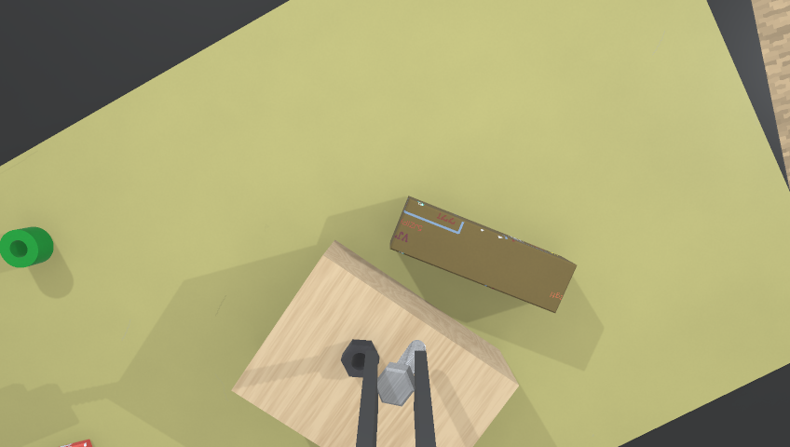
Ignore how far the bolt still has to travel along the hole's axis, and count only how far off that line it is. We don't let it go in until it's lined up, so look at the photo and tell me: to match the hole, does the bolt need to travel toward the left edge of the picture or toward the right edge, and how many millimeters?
Toward the left edge, 19.7 mm
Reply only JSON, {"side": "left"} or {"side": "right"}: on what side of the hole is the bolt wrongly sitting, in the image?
{"side": "right"}
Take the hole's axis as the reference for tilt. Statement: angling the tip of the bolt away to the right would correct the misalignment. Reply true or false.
false
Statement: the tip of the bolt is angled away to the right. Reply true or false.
true
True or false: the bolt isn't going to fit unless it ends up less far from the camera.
False
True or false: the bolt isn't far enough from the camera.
True
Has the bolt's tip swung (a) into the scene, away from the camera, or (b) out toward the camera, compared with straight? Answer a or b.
a
